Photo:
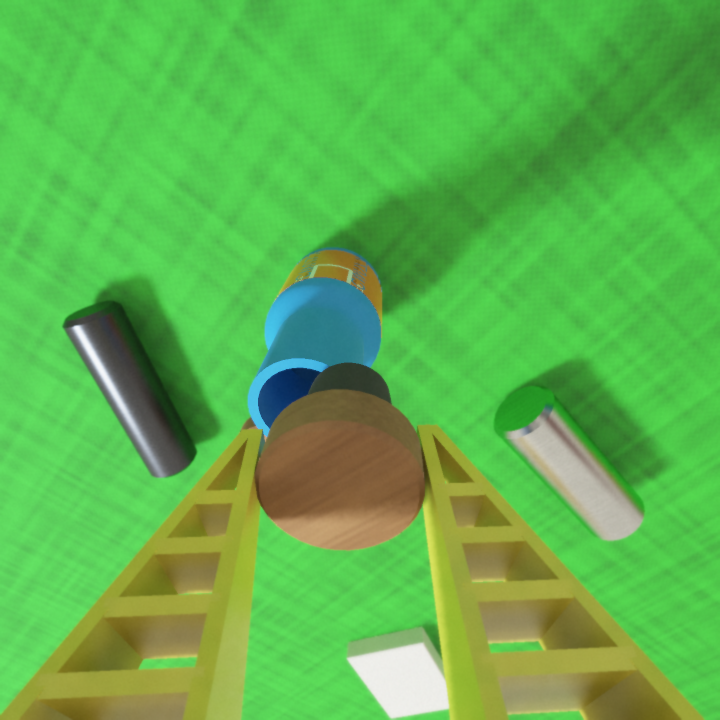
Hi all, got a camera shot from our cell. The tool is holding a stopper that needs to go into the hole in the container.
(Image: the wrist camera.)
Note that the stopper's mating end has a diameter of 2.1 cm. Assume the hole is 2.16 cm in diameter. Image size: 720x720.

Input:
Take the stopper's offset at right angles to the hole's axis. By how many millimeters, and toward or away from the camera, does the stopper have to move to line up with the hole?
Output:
6.1 mm away from the camera.

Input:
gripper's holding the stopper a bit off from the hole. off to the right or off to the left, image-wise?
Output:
to the right
